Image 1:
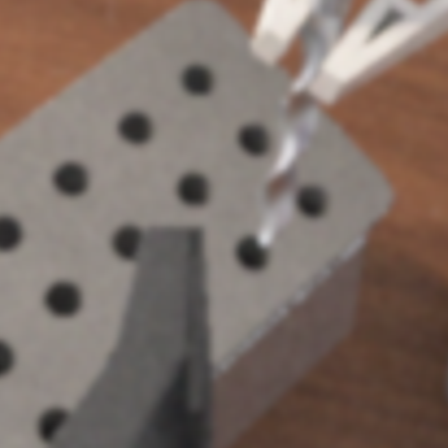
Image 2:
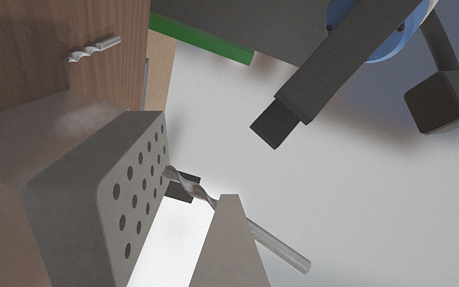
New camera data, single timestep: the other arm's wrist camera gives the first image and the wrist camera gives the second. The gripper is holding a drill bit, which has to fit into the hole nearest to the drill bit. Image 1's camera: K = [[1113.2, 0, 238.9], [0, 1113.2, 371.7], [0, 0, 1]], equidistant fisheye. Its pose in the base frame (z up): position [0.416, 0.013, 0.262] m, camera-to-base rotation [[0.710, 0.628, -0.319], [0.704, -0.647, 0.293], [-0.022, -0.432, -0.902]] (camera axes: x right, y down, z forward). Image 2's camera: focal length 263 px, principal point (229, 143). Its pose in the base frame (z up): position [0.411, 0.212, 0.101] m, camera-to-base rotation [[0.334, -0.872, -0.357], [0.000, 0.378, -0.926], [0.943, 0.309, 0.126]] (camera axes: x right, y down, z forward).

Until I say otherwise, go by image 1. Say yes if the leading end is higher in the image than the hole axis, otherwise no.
No
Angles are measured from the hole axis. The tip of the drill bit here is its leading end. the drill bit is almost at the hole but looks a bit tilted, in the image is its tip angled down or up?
its tip is angled down.
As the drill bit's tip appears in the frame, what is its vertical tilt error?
Tip tilted down
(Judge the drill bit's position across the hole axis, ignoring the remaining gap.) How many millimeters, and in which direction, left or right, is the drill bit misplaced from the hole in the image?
1.6 mm, left
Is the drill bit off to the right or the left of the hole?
It's off to the left.
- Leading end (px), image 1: (267, 235)
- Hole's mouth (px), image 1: (253, 253)
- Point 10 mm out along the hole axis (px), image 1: (265, 237)
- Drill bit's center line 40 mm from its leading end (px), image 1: (318, 40)
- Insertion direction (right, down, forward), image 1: [-0.22, 0.20, 0.96]
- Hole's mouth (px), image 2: (130, 172)
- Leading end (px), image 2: (165, 169)
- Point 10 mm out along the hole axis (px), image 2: (149, 172)
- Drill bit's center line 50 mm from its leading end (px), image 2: (247, 226)
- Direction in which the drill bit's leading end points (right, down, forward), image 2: [-0.83, -0.52, 0.22]
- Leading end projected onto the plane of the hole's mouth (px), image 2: (131, 169)
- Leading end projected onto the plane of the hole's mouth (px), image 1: (245, 263)
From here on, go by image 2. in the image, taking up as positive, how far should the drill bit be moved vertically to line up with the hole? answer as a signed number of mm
-1.7 mm
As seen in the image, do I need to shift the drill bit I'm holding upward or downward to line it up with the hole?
downward
